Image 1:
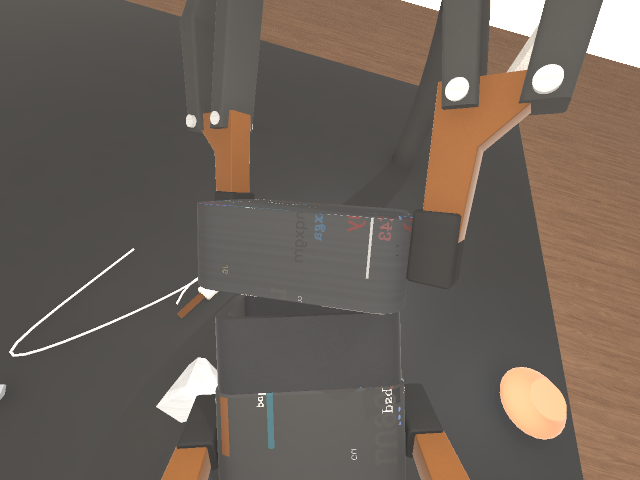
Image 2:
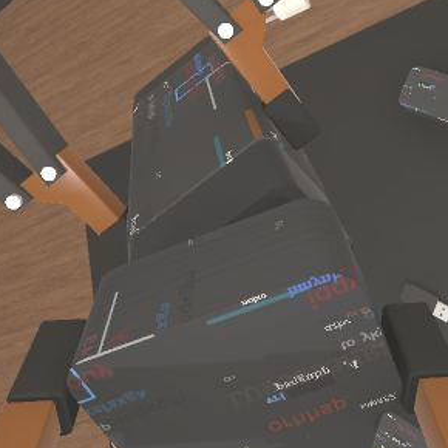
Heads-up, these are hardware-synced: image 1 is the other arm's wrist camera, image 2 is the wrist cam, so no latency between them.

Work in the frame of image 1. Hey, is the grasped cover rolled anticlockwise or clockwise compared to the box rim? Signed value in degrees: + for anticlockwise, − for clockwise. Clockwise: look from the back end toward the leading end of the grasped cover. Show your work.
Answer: Across its leading end, its midline runs from [224, 268] to [402, 291]
Matched to the box rim, that would run from [214, 275] to [397, 283]
So it's rolled about 15° clockwise
Final answer: -15
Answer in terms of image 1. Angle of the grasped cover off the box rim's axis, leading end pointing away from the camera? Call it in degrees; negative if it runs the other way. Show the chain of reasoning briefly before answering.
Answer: If it were straight, the grasped cover would be seen about 81° from end-on
It's seen about 72° from end-on
Its back end leans 81 - 72 = 9° nearer to the camera, so its leading end points further from the camera
Final answer: +9
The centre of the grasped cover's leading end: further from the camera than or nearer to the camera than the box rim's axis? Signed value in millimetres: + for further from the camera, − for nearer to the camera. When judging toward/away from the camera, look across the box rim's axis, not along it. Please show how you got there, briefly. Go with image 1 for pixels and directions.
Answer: Image 1: leading end at [307, 279], box rim at [308, 301]
Image 2: leading end at [238, 295], box rim at [244, 278]
Let g be the gap along the axis, d the offset away from image 1's camera, and s the offset to the right in image 1
s ≈ 0.0 mm
In image 1 it looks 7.0 mm out along the axis: 0.97 g + 0.23 d = 7.0
In image 2 it looks -2.3 mm across the axis (right is positive): 0.47 d - 0.88 s = -2.3
Solving: g = 8.4 mm, d = -4.9 mm
Final answer: -4.9
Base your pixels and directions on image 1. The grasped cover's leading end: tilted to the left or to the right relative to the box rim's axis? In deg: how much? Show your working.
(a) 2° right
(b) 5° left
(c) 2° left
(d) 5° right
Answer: Leading end at [307, 279]
20 mm back along its center line: [311, 217]
If it were straight, that would be at [305, 217]
The difference has a component of 5.1 px to the right
At about 3.16 px/mm, that's 5.1 / 3.16 = 1.6 mm
Its back end leans asin(1.6 / 20) = 5° that way, so its leading end points to the left
Final answer: b
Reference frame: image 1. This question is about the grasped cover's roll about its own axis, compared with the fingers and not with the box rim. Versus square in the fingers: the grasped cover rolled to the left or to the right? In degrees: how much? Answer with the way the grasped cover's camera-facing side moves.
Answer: Right, 22°
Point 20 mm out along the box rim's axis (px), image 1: [306, 242]
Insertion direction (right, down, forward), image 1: [0.03, 1.00, 0.03]
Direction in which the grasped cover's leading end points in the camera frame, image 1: [-0.06, 0.98, 0.18]
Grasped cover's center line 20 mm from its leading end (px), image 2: [240, 371]
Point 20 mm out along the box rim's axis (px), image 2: [260, 347]
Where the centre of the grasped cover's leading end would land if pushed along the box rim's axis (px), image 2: [233, 269]
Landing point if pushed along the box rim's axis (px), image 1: [308, 304]
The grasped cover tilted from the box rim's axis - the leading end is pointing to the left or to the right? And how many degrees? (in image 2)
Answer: Right, 8°
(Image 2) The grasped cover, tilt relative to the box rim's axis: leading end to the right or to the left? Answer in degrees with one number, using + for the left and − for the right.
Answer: -8
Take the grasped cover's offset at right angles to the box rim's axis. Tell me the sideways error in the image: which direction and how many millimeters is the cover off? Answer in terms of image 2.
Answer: Left, 2.3 mm
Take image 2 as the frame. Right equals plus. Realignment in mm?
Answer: 2.3 mm
